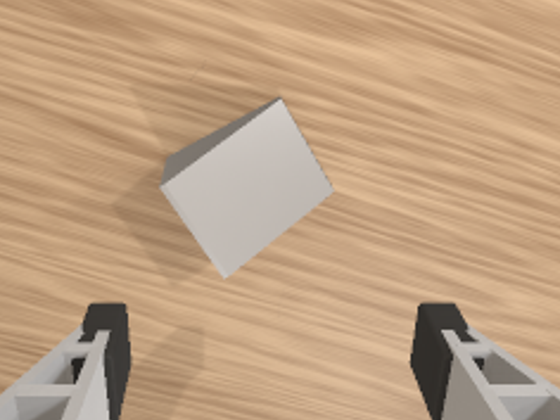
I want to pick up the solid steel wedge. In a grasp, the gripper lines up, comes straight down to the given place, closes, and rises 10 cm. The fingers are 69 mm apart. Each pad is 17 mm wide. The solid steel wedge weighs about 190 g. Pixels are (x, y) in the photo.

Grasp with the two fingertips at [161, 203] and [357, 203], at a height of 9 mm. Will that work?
No
